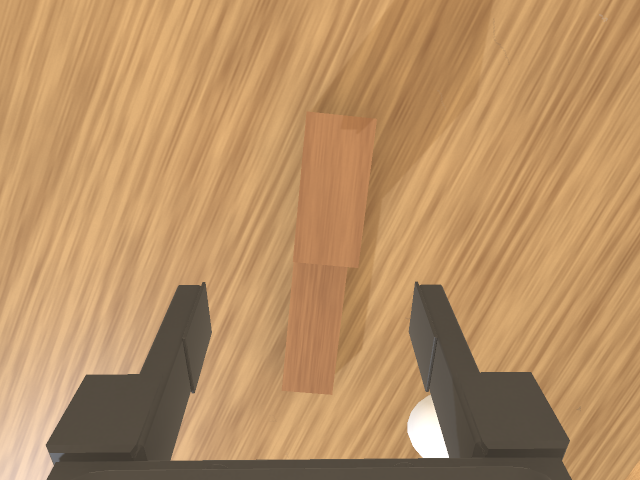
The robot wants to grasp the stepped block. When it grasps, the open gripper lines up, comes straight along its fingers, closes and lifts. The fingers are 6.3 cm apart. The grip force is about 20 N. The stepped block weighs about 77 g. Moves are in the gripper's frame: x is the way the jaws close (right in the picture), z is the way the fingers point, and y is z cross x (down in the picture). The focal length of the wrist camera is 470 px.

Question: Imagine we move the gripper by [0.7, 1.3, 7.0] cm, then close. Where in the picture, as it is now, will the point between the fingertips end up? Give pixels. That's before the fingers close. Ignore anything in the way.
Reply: [326, 236]

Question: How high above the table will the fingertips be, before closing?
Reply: 3.3 cm

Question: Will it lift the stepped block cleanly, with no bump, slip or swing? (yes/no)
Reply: yes

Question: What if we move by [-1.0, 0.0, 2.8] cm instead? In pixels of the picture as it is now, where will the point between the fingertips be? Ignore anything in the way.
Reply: [283, 262]

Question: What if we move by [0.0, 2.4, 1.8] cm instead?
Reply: [310, 329]
